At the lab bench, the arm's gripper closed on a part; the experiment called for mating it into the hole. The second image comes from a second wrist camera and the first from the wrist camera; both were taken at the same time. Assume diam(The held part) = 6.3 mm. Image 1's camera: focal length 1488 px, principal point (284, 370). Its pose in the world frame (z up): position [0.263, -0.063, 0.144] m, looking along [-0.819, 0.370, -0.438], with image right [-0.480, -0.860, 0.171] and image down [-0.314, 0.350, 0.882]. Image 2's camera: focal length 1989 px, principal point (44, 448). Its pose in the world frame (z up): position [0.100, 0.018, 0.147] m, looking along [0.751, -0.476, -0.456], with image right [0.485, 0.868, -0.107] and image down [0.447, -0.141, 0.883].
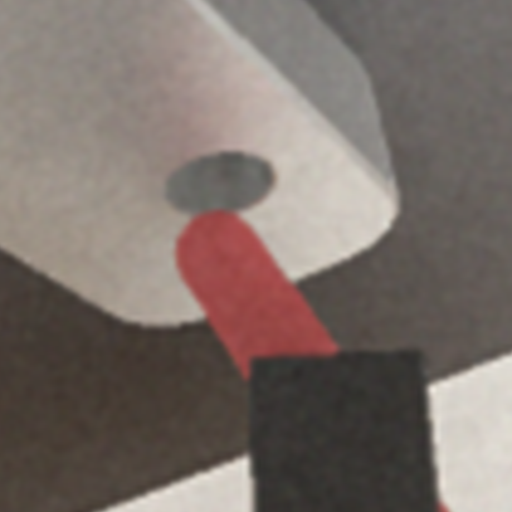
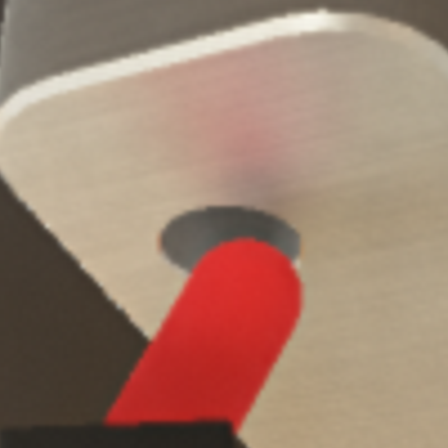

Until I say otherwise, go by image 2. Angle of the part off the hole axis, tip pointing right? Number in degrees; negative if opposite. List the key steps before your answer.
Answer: Tip at (268, 256)
10 mm back along its center line: (188, 396)
If it were straight, that would be at (257, 416)
The difference has a component of 70.2 px left
At about 19.19 px/mm, that's 70.2 / 19.19 = 3.7 mm
Its back end leans asin(3.7 / 10) = 22° that way, so its tip points right
Answer: 22
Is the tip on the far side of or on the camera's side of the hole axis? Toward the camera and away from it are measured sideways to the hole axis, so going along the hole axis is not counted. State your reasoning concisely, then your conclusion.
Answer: Image 2: tip at (268, 256), hole at (230, 248)
Image 1: tip at (196, 222), hole at (220, 185)
Let g be the gap along the axis, d the offset away from image 2's camera, and s the offset to the right in image 2
s ≈ 2.1 mm
In image 2 it looks 0.3 mm out along the axis: 0.84 g + 0.55 d - 0.01 s = 0.3
In image 1 it looks 2.3 mm out along the axis: 0.83 g - 0.55 d - 0.01 s = 2.3
Solving: g = 1.6 mm, d = -1.8 mm
Answer: Camera's side
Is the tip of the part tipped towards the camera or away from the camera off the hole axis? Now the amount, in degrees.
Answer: Away, 2 deg
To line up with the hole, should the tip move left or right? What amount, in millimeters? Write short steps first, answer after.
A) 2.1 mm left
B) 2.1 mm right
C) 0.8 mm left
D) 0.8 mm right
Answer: Tip at (268, 256), hole at (230, 248)
Gap along the axis ≈ 1.6 mm
Pushed straight in, it lands at (270, 232)
Its miss has a component of 38.7 px right
Scale that way ≈ 18.16 px/mm
Offset = 38.7 / 18.16 = 2.1 mm
Answer: A
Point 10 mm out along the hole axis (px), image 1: (242, 307)
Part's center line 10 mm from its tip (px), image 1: (268, 329)
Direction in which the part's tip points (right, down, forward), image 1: [-0.52, -0.77, 0.36]
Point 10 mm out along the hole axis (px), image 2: (218, 404)
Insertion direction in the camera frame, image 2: [0.11, -0.88, 0.46]
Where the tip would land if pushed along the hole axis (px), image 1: (193, 204)
